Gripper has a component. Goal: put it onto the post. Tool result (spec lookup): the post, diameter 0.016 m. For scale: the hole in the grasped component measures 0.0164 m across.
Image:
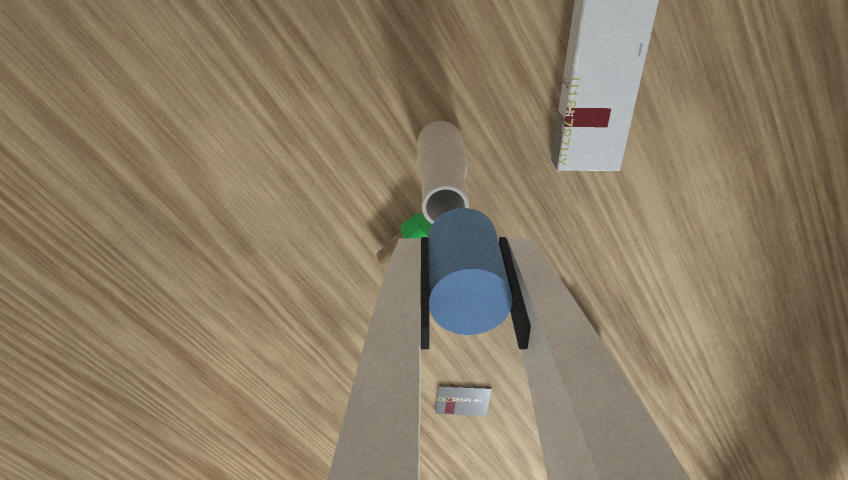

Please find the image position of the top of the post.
(445, 207)

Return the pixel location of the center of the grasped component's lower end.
(462, 237)

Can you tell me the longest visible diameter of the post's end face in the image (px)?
47 px

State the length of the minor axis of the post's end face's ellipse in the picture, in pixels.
42 px

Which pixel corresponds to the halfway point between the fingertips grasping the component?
(463, 246)

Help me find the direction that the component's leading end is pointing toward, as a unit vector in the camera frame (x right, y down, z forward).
[0.00, -0.51, 0.86]

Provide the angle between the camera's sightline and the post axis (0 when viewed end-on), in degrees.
27.1 degrees

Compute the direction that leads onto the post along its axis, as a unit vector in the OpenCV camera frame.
[0.00, -0.51, 0.86]

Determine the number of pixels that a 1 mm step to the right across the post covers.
3.0

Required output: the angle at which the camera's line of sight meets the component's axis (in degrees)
30.9 degrees

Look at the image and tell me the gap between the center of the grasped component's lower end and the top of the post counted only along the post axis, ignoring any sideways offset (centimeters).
2.0 cm

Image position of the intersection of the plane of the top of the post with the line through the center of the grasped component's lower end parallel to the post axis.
(458, 208)

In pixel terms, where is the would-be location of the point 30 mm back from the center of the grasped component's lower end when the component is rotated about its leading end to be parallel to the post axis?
(469, 298)

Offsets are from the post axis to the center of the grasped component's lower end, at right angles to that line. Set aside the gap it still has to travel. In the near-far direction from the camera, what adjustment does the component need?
Move it nearer the camera.
